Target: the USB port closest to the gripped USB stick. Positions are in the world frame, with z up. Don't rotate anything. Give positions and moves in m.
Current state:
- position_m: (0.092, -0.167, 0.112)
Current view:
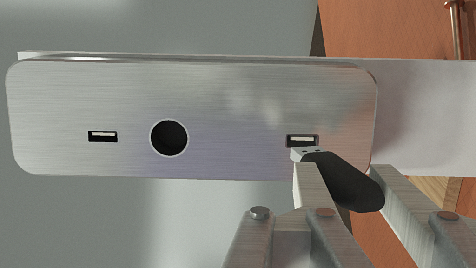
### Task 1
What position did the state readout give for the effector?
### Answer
(0.092, -0.167, 0.112)
